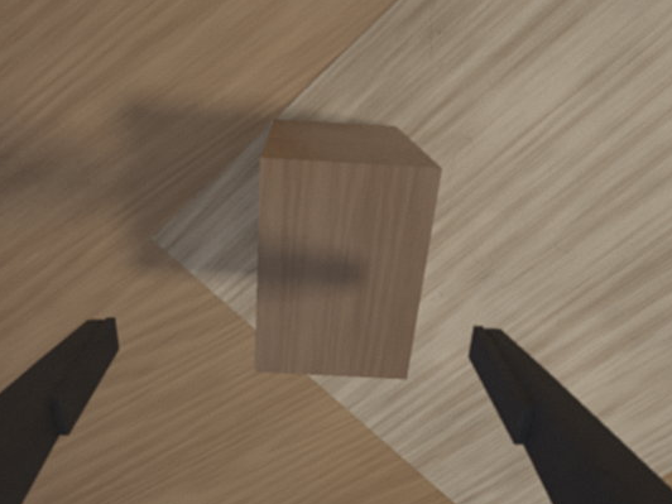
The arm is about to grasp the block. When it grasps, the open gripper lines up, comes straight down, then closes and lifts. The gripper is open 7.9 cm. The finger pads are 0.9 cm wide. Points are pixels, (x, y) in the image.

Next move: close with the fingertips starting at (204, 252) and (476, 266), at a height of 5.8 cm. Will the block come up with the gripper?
Yes
